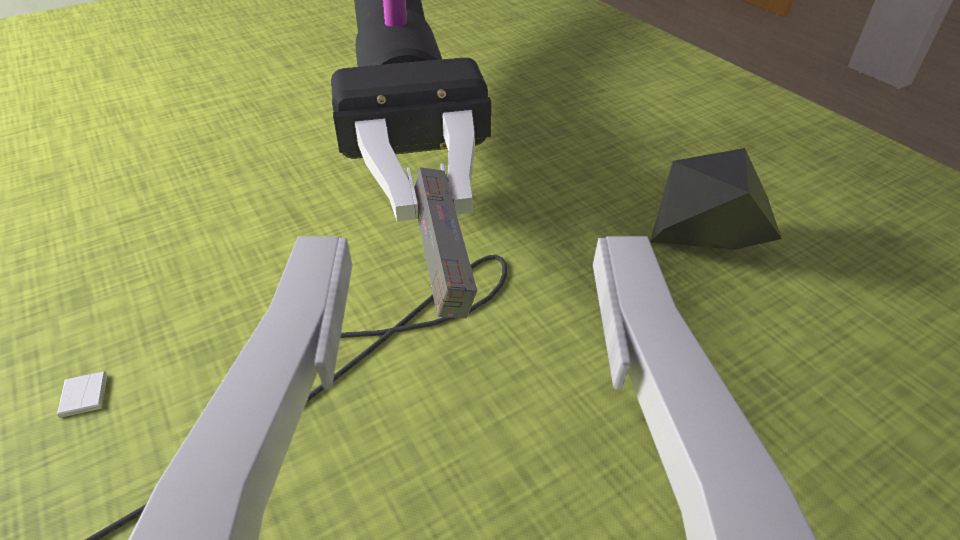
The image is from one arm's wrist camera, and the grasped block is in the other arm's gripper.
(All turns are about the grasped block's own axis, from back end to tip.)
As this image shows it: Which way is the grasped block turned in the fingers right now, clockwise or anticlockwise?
Clockwise
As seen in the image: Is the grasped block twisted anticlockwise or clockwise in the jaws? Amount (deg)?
Clockwise, 16°
